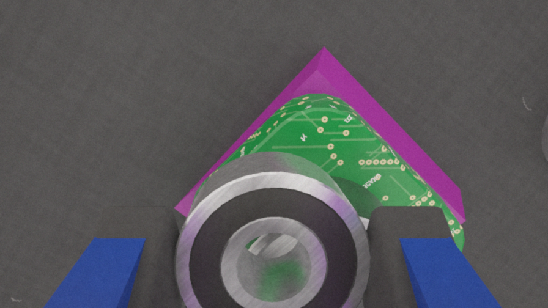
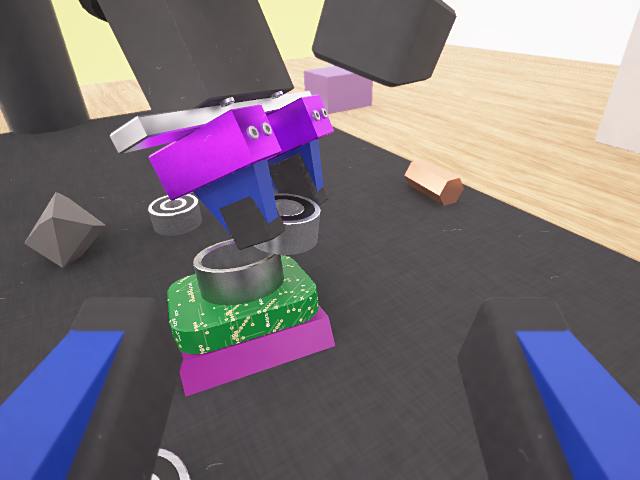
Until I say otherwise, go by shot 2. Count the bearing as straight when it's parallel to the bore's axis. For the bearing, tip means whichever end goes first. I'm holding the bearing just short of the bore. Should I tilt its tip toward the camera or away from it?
Toward the camera.
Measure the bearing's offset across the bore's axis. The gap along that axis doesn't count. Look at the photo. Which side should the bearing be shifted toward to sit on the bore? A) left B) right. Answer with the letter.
A
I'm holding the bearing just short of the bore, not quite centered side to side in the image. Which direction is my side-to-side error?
Rightward.
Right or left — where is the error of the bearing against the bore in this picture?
Right
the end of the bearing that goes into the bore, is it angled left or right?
left
